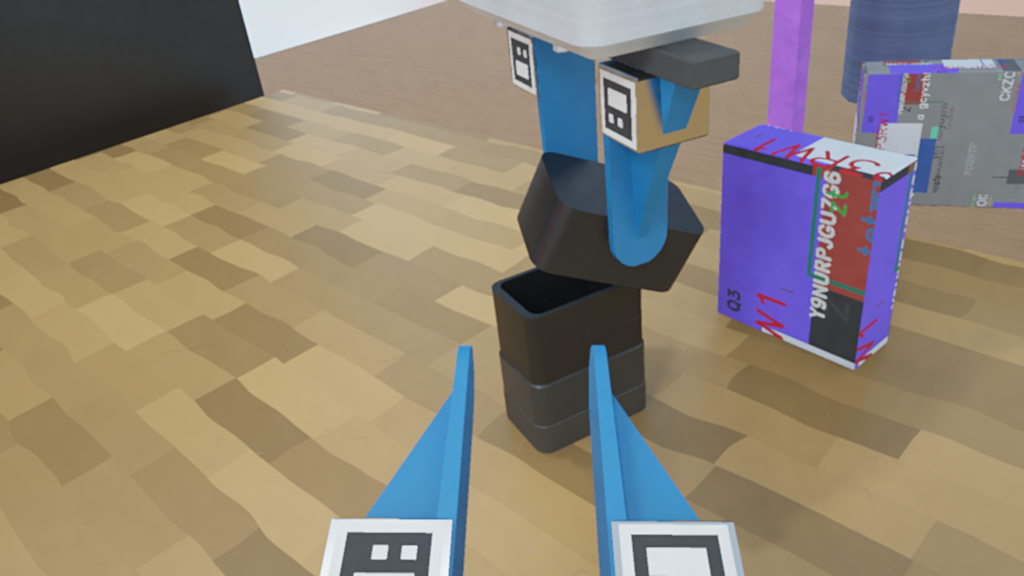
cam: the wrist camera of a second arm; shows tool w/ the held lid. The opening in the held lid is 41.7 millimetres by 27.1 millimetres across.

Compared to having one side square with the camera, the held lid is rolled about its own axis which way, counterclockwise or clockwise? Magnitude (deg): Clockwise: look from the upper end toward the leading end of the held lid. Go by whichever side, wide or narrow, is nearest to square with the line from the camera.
counterclockwise, 29°
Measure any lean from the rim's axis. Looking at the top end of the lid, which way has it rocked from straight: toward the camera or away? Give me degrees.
Toward the camera, 5°
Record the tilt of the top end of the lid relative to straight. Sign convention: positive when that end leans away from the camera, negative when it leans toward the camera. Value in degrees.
-5°
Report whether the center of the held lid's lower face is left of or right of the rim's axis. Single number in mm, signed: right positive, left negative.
8.7
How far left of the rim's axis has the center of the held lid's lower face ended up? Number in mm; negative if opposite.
-8.7
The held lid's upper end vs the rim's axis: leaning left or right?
right
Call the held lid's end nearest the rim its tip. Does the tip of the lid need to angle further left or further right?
Further right
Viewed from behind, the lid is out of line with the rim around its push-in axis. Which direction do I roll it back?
Counterclockwise
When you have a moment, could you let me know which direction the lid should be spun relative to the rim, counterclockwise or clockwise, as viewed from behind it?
Counterclockwise
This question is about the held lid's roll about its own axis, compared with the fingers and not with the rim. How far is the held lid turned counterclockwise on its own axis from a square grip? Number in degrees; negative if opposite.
-10
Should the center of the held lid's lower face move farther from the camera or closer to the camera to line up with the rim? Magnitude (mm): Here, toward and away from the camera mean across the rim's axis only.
farther, 5.0 mm
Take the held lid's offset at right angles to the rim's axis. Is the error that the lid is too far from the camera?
No
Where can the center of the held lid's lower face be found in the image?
(593, 252)
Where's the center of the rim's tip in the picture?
(565, 280)
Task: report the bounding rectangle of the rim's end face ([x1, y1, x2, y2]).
[487, 244, 646, 322]
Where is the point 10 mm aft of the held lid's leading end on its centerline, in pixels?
(606, 224)
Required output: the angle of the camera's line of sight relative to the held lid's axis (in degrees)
61°
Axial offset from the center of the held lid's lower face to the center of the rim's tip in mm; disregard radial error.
11.8 mm
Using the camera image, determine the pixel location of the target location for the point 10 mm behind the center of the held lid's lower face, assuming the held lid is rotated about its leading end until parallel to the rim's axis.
(591, 221)
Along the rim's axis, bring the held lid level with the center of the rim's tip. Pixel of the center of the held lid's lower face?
(595, 287)
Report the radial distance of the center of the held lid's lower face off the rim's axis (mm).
10.1 mm
